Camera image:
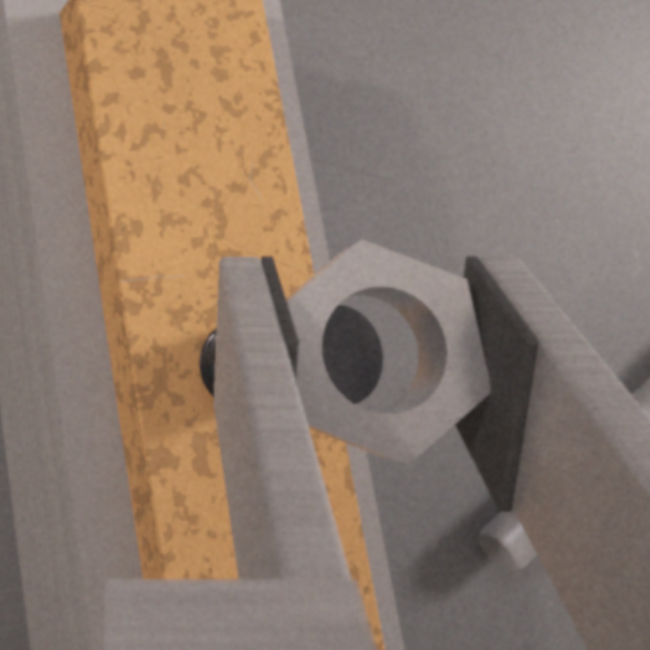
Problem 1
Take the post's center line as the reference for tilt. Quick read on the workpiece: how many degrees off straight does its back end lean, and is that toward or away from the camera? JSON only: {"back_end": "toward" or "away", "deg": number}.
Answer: {"back_end": "toward", "deg": 19}
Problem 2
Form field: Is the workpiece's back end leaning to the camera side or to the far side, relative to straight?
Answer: The back end leans 19° to the camera side.
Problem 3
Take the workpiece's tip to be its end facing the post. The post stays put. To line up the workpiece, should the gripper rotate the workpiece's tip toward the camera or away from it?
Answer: Rotate the tip 19° toward the camera.
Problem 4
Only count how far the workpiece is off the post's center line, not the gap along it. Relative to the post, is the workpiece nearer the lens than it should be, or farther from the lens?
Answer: Nearer
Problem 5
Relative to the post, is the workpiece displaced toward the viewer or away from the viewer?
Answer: Toward the viewer
